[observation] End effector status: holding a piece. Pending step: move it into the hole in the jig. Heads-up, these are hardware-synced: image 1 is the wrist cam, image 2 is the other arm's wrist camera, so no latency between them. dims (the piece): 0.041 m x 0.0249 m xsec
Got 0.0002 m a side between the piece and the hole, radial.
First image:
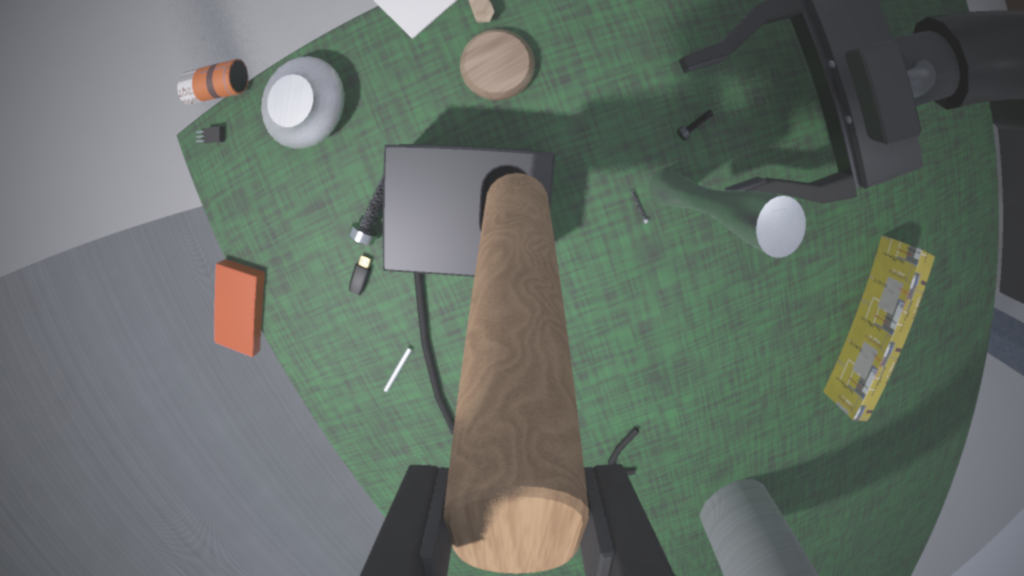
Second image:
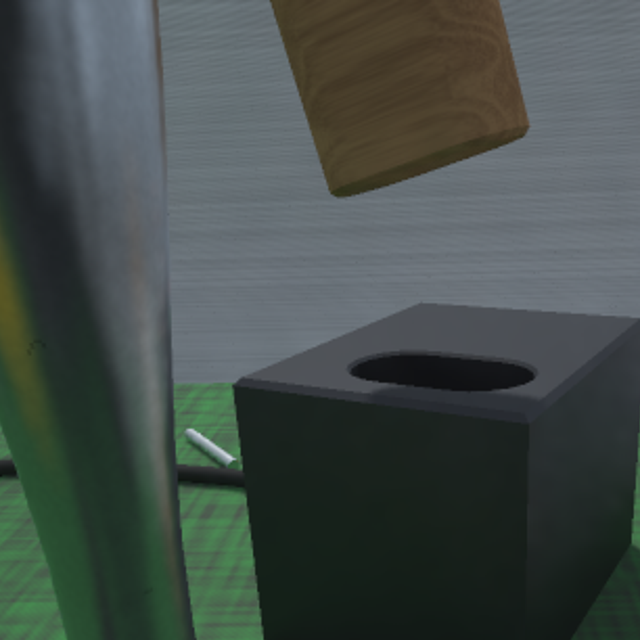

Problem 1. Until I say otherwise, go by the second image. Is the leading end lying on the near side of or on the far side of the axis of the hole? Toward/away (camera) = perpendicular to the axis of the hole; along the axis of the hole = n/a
Near side
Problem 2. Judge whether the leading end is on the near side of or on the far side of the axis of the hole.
Near side
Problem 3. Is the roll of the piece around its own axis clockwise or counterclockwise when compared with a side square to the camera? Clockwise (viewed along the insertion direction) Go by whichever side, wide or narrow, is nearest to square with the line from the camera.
Clockwise
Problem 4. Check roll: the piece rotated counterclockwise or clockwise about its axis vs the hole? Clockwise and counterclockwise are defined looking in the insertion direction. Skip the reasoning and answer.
Counterclockwise
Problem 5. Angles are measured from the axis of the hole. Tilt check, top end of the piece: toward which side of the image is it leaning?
Left
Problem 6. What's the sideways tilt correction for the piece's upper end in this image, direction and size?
Right, 14.9°
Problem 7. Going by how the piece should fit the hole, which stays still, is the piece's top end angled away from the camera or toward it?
The top end is angled 6.9 degrees away from the camera.
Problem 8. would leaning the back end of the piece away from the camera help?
no
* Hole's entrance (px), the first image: (506, 206)
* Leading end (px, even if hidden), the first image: (517, 218)
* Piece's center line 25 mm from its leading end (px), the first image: (517, 248)
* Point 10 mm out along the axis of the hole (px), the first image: (505, 209)
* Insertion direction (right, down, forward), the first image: [0.00, -0.32, 0.95]
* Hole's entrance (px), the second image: (440, 369)
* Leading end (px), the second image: (428, 167)
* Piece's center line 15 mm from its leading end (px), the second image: (405, 85)
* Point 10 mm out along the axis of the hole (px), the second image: (439, 323)
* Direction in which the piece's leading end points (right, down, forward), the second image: [0.29, 0.92, 0.27]
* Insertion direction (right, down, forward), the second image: [0.03, 0.92, 0.40]
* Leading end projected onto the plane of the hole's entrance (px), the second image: (434, 375)
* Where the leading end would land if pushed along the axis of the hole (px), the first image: (516, 205)
